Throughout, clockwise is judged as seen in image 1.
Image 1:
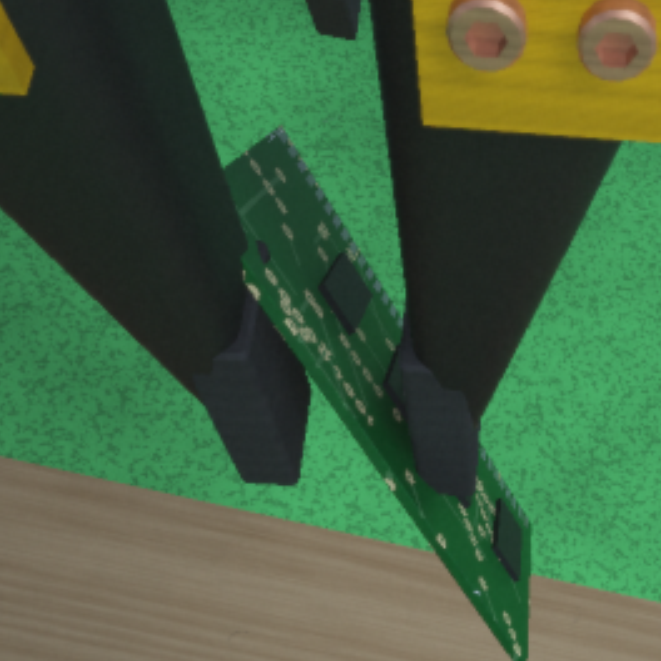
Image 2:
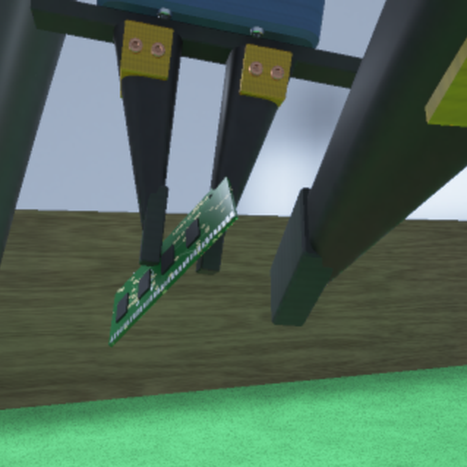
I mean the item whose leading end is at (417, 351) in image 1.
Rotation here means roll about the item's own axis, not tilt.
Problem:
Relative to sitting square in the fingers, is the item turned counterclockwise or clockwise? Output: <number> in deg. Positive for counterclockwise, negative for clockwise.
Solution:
+32
